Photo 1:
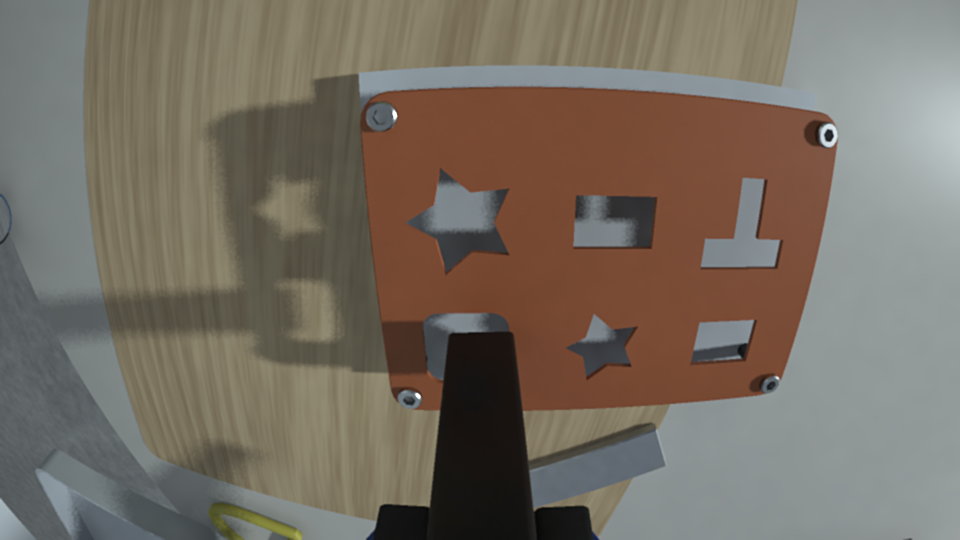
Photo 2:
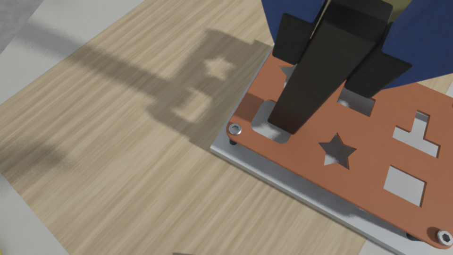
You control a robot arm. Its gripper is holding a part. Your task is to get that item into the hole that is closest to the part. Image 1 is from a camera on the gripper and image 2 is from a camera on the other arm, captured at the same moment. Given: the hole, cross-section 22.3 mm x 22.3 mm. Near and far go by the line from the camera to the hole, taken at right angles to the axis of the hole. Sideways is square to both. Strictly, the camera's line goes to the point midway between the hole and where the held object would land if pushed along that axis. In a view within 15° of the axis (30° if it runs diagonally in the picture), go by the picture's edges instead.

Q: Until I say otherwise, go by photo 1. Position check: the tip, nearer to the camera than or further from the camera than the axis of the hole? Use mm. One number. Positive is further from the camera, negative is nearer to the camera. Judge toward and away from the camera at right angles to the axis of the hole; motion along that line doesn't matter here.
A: -2.2

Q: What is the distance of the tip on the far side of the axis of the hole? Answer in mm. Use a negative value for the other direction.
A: -2.2

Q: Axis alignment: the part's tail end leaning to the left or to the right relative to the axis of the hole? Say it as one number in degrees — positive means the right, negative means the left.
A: +2
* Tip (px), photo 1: (481, 358)
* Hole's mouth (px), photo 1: (466, 350)
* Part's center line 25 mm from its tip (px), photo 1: (482, 426)
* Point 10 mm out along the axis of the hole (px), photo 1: (464, 372)
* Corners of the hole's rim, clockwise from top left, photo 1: (420, 313), (509, 313), (508, 384), (427, 383)
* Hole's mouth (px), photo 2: (274, 120)
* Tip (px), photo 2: (286, 116)
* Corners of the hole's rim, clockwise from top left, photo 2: (265, 96), (301, 113), (285, 146), (247, 127)
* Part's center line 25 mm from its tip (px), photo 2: (302, 92)
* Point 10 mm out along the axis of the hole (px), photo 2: (279, 112)
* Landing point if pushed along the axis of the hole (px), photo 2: (283, 121)
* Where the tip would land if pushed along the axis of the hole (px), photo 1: (482, 344)
